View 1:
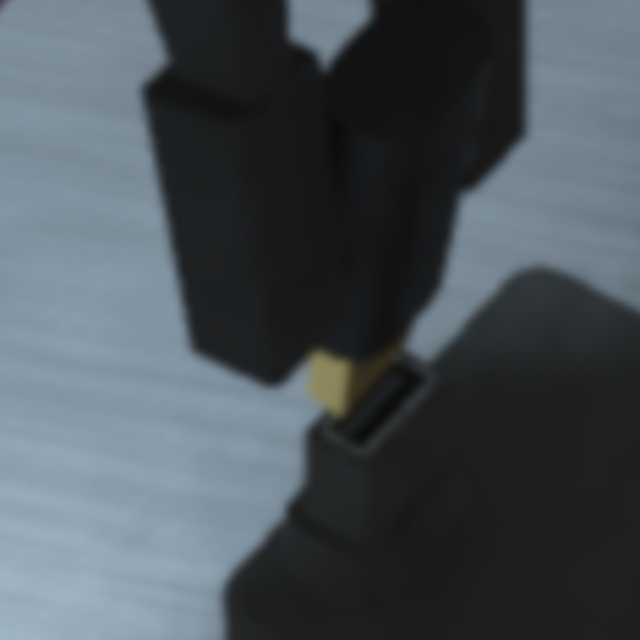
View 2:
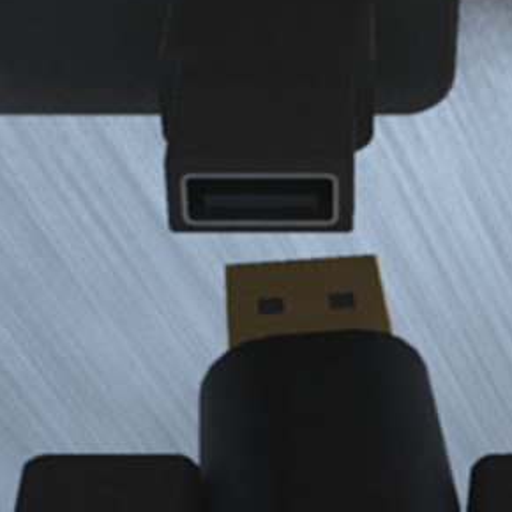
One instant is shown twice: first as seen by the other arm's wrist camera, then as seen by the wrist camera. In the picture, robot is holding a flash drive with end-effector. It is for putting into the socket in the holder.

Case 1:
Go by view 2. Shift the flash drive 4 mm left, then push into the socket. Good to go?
Not yet. Swing the flash drive's back end 5° left and 10° to the far side, pivoting on its leading end. Then make that move, and slide it straight in.
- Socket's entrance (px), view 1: (379, 403)
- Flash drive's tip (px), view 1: (359, 364)
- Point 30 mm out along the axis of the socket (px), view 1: (387, 184)
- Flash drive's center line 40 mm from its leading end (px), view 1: (402, 101)
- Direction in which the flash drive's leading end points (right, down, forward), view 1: [-0.07, 0.36, 0.93]
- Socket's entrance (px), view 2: (260, 199)
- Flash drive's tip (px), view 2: (300, 281)
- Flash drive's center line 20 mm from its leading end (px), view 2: (324, 471)
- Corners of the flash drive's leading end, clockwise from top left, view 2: (223, 262), (376, 251), (376, 299), (225, 310)
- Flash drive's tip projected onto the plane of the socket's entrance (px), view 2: (303, 199)
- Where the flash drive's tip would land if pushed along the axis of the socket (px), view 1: (358, 425)
